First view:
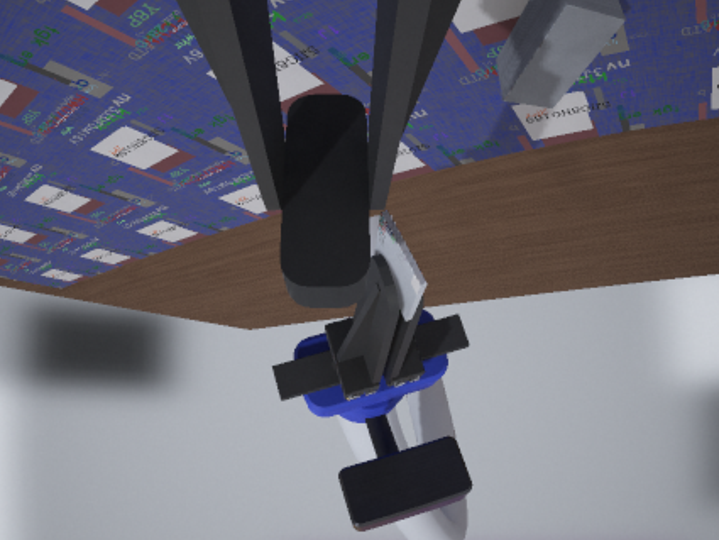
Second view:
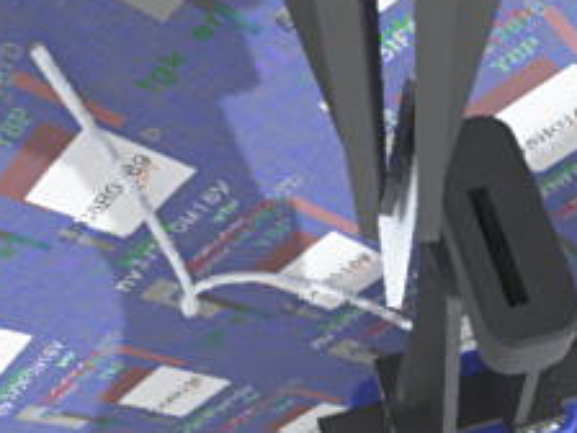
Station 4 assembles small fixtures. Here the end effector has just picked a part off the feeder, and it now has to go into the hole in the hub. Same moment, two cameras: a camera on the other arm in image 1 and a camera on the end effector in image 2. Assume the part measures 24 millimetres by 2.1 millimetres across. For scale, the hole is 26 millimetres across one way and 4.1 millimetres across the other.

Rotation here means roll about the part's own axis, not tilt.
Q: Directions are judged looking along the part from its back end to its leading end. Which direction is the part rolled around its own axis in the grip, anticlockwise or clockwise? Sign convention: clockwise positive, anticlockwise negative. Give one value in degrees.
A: 8.1
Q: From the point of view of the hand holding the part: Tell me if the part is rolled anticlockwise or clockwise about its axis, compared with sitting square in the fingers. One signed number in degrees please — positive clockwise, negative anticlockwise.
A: 8.1
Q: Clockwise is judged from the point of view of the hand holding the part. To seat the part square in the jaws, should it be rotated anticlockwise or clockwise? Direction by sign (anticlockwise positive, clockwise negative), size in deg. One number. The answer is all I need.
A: 8.1
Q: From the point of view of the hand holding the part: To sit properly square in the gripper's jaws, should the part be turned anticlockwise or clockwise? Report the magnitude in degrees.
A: 8.1° anticlockwise
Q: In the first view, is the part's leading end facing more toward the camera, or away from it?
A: toward
